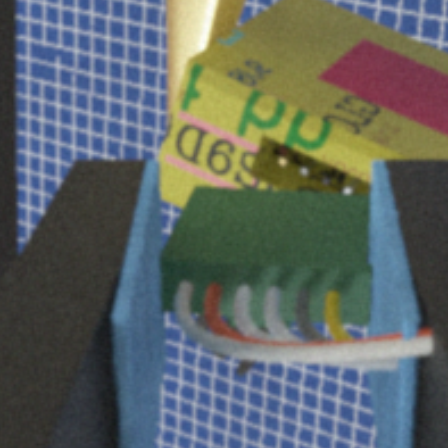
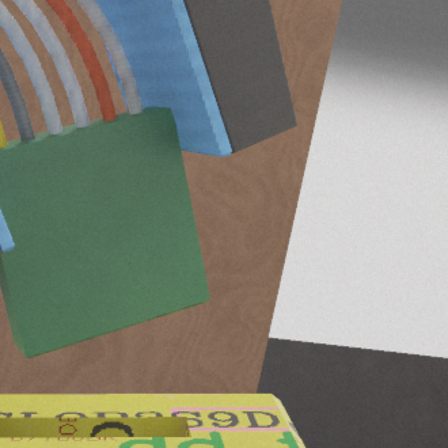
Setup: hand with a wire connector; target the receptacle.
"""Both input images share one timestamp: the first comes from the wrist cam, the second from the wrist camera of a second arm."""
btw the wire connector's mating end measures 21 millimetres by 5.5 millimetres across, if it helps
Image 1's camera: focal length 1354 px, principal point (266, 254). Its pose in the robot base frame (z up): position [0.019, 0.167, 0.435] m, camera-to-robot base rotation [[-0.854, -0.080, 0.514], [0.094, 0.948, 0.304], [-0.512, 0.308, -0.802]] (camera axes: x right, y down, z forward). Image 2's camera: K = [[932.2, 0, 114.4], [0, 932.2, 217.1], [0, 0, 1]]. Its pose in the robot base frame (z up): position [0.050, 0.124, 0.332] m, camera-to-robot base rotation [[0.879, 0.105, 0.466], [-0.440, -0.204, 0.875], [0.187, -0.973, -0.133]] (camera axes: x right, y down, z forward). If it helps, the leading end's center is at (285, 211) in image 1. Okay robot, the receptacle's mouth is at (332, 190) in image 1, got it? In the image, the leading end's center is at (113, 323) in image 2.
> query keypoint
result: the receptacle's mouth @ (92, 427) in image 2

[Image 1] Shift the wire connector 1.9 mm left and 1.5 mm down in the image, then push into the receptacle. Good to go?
Not yet. That move goes the wrong way. Tilt the wire connector's rear end 13° left, pivoting on its leading end. Twist it 18° clockwise, as seen from its rear end. Move the wire connector 1.9 mm right and 1.5 mm down in the image. Then push it straight in.
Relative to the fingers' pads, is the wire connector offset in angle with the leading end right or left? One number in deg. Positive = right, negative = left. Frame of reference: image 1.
8
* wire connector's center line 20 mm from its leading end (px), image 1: (261, 285)
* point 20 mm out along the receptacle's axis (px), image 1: (277, 251)
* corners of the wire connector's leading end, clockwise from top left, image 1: (195, 184), (377, 194), (375, 238), (196, 227)
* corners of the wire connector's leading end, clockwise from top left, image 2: (15, 345), (191, 290), (210, 301), (26, 360)
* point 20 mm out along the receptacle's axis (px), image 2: (92, 250)
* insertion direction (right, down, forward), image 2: [0.00, 0.99, 0.15]
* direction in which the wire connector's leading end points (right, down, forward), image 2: [0.21, 0.96, 0.21]
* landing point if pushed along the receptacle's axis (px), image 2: (113, 429)
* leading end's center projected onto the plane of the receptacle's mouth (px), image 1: (318, 176)
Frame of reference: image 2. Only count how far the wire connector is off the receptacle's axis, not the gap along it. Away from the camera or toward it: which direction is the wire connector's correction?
Away from the camera.
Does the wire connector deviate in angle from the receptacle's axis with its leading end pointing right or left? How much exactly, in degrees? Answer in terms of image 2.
right, 12°
